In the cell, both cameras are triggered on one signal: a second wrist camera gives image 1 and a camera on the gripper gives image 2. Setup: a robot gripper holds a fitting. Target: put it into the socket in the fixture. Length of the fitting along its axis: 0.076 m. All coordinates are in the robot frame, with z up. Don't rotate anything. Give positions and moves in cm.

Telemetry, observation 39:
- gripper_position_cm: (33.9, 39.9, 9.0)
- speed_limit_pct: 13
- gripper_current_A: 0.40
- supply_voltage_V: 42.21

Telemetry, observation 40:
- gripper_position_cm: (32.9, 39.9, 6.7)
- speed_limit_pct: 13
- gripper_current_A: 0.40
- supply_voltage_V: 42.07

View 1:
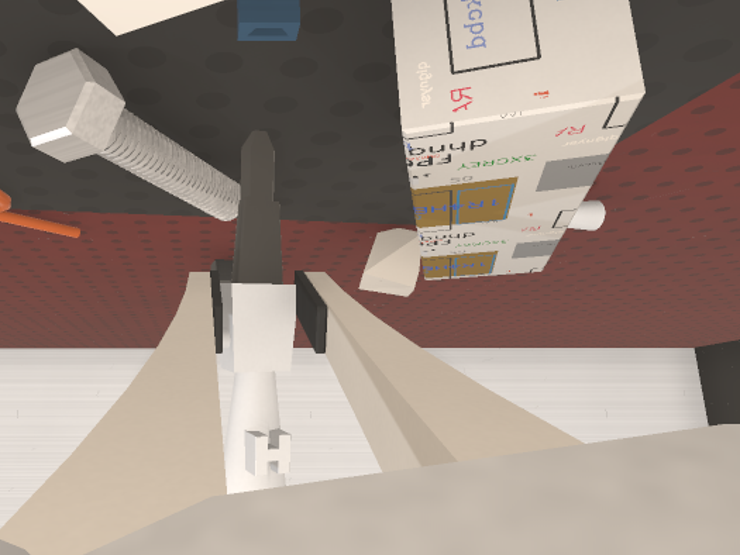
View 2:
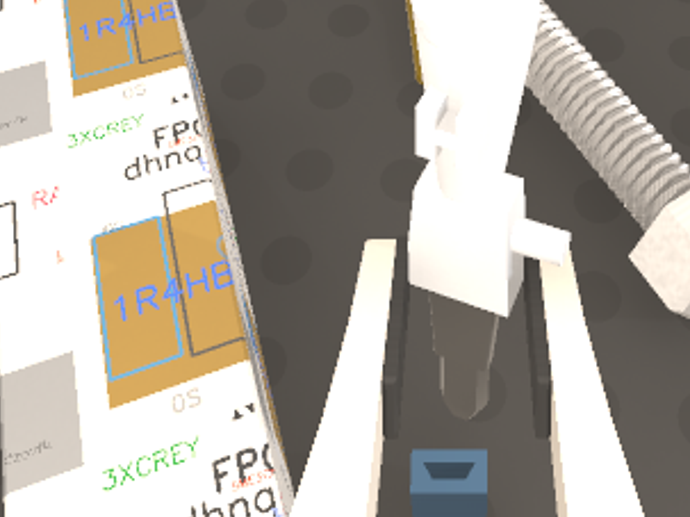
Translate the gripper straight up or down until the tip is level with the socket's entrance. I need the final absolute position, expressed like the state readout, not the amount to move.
(32.9, 39.9, 4.5)
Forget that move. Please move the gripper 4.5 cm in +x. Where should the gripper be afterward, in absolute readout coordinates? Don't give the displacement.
(37.4, 39.9, 6.7)
